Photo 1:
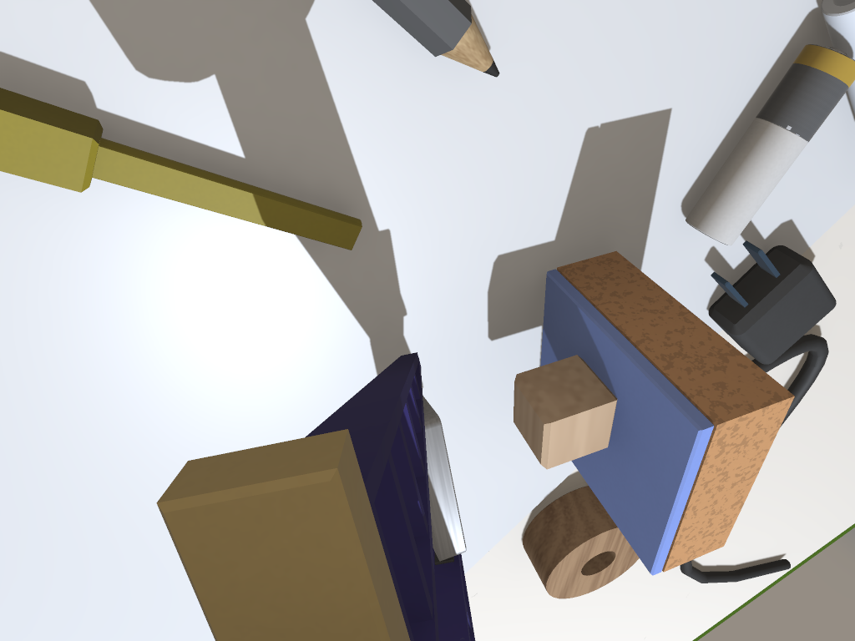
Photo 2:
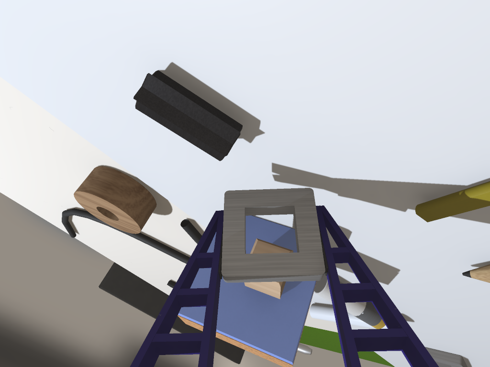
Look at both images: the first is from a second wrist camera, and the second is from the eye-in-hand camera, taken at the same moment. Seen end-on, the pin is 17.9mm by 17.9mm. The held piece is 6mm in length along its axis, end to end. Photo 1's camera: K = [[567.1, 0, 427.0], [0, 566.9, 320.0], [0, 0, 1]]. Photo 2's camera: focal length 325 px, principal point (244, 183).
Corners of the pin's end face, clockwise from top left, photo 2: (257, 240), (290, 251), (279, 283), (245, 270)
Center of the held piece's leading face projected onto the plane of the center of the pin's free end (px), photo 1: (528, 419)
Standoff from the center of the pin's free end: 26 mm
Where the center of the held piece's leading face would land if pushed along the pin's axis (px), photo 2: (271, 262)
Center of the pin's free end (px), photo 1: (527, 422)
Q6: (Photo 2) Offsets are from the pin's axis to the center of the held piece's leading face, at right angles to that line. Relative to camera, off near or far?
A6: Near
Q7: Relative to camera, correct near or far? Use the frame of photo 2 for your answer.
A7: Far
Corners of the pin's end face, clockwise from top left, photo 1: (514, 381), (543, 424), (540, 464), (513, 421)
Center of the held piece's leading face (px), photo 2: (270, 236)
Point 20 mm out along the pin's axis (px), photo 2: (267, 241)
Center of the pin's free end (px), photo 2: (268, 260)
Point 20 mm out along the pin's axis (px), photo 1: (454, 447)
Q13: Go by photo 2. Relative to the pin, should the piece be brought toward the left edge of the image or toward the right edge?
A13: It should be brought toward the left edge.
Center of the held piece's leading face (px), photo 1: (431, 452)
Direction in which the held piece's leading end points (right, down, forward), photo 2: [0.06, 0.57, 0.82]
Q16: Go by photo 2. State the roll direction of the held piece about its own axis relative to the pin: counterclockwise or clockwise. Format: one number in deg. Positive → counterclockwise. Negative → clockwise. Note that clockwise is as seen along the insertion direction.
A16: 22
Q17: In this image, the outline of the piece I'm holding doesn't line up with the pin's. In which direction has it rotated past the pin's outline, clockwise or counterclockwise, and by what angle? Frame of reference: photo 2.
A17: Counterclockwise, 22°.
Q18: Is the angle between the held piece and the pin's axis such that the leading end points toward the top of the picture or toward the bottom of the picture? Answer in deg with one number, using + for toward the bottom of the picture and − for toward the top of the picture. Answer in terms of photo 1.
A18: 1
